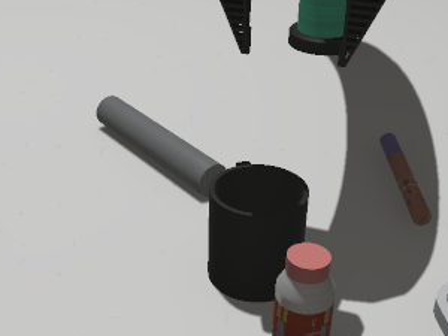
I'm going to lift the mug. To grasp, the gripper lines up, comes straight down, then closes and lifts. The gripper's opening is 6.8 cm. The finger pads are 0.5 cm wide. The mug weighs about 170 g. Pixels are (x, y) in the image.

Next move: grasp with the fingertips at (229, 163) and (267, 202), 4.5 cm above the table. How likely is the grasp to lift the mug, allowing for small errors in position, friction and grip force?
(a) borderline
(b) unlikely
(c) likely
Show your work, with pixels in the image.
Way in: a finger hits the mug at (271, 168).
Answer: b
